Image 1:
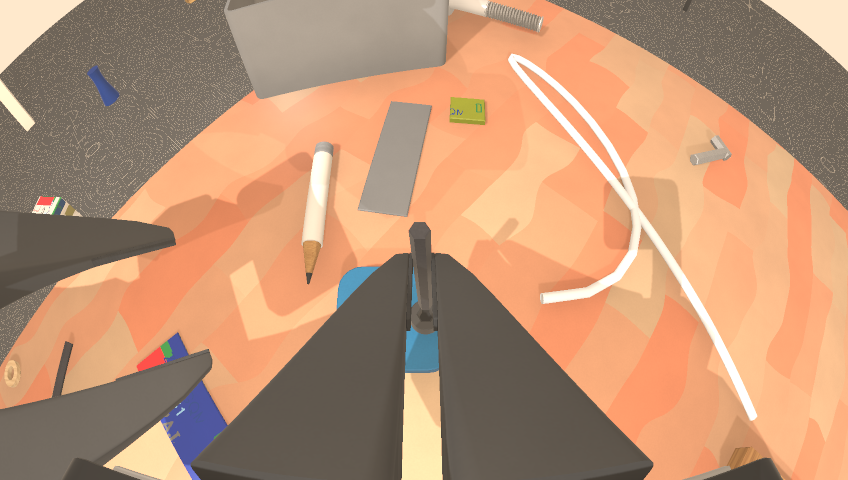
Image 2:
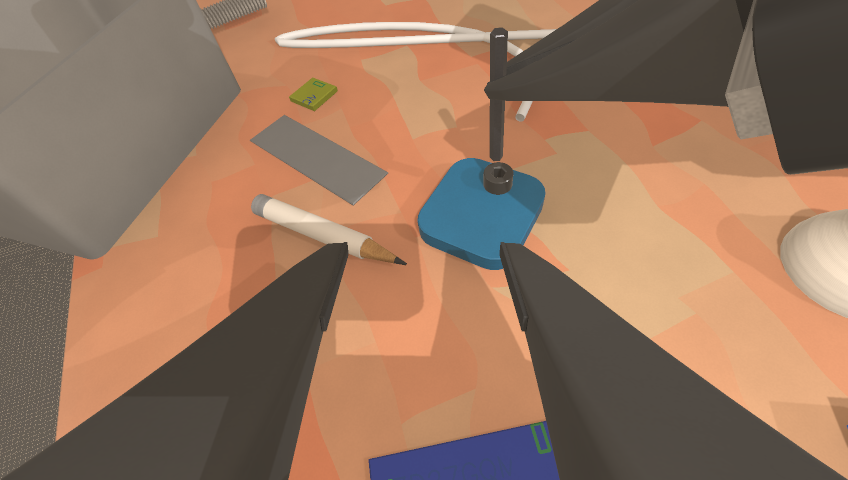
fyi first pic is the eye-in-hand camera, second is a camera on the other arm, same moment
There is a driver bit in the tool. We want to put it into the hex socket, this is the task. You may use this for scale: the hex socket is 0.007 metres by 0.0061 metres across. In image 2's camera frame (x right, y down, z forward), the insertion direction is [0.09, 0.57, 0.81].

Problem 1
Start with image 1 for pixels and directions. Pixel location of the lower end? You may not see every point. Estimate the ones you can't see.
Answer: (425, 304)
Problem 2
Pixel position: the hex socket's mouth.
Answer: (425, 314)
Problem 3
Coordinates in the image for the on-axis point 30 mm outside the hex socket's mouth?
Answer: (426, 290)
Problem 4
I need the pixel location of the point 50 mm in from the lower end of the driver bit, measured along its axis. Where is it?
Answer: (421, 251)
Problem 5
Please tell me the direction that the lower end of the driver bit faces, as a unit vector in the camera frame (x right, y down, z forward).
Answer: [0.04, 0.45, 0.89]
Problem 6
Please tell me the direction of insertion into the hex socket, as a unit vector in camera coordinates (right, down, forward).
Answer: [0.00, 0.44, 0.90]
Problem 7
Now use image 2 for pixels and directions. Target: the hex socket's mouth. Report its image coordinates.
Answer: (498, 172)
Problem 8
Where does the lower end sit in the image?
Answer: (496, 157)
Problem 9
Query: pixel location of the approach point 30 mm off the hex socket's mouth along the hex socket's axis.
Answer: (501, 123)
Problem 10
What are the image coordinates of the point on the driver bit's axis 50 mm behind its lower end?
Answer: (498, 64)
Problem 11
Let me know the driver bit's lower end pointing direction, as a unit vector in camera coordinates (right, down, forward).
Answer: [0.12, 0.55, 0.83]
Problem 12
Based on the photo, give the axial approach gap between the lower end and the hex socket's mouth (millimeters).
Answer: 9.4 mm
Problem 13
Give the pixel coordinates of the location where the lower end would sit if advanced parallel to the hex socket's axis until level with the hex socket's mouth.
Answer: (495, 171)
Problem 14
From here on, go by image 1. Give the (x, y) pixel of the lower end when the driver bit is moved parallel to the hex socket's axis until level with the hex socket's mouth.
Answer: (425, 310)
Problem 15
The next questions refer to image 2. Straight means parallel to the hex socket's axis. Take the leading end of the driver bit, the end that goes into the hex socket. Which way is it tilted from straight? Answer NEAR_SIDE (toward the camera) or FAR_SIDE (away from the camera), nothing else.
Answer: FAR_SIDE
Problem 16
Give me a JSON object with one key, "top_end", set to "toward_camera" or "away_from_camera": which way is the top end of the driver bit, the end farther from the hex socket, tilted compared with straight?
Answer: {"top_end": "toward_camera"}
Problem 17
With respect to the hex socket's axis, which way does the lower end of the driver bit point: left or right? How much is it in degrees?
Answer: Right, 1°
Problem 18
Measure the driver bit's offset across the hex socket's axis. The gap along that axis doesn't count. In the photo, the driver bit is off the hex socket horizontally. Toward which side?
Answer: The left side
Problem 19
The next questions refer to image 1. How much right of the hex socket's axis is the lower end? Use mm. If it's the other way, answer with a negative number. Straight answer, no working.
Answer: -0.2
